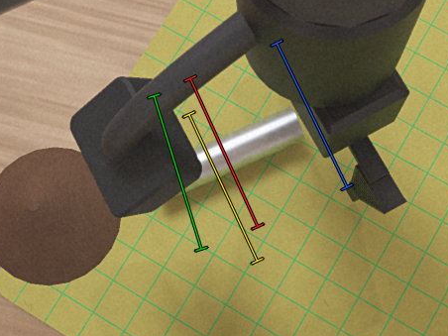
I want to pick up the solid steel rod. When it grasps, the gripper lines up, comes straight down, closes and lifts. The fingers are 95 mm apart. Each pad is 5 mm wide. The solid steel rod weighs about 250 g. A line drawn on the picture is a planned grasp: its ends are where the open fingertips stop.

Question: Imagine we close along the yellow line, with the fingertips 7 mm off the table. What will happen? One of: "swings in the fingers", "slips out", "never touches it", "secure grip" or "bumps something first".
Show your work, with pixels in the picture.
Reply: Open fingertips: [189, 114] and [257, 260]
Way in: clear.
The fingers overlap it by 14 mm from their tips.
Width at the pads: 22 mm
Once gripped, the pads press on it about 10° from head-on.
Weight: about 250 g
Center of mass: [226, 154], 10 mm horizontally from the middle of where it's gripped
The pads can hold that.
Answer: secure grip
